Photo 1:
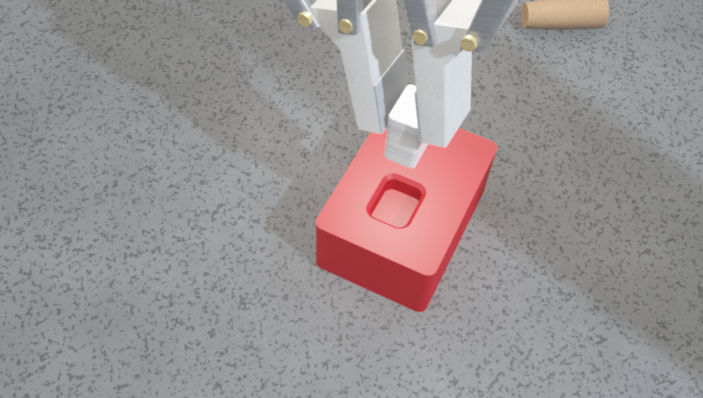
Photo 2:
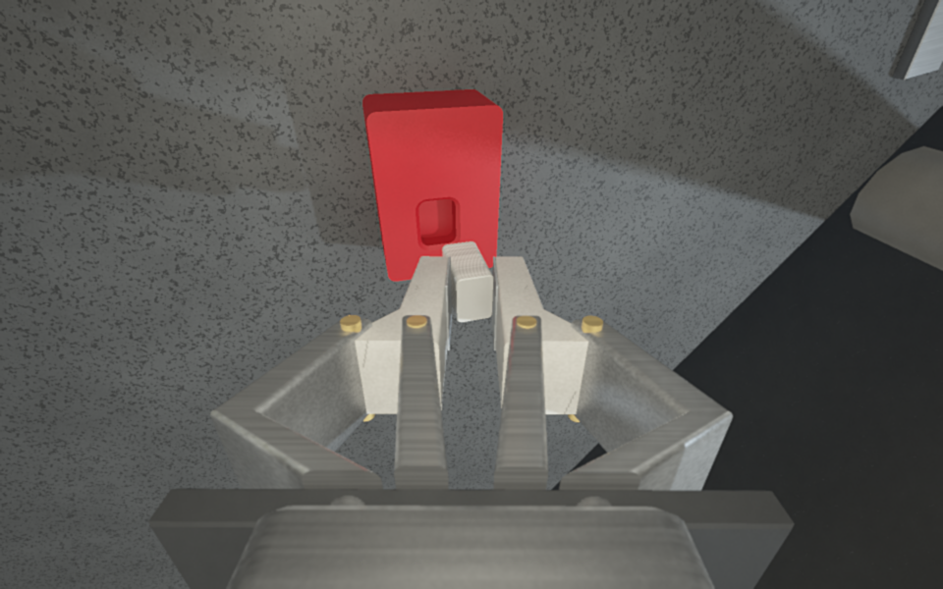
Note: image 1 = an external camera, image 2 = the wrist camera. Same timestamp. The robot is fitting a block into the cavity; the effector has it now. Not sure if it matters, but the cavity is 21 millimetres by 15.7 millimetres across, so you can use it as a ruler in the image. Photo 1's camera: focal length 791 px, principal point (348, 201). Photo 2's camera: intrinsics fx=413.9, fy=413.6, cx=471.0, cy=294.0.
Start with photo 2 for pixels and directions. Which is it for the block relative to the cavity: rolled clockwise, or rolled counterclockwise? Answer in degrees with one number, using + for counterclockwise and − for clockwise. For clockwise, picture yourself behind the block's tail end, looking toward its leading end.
0.0
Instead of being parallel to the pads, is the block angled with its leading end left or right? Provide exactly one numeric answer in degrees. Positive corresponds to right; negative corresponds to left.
-15.0
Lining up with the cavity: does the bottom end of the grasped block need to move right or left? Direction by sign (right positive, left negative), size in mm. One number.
-1.2
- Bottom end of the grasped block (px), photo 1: (407, 147)
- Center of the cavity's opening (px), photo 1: (396, 200)
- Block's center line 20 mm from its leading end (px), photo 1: (413, 110)
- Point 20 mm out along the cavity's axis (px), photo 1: (401, 170)
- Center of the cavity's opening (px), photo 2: (438, 224)
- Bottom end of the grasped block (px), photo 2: (459, 263)
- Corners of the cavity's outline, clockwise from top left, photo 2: (418, 203), (456, 199), (457, 244), (422, 248)
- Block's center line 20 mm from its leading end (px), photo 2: (473, 295)
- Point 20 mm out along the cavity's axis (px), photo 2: (448, 247)
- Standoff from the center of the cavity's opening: 33.6 mm
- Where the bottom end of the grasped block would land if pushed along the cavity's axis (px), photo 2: (440, 222)
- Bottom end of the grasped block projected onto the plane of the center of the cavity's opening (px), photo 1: (399, 199)
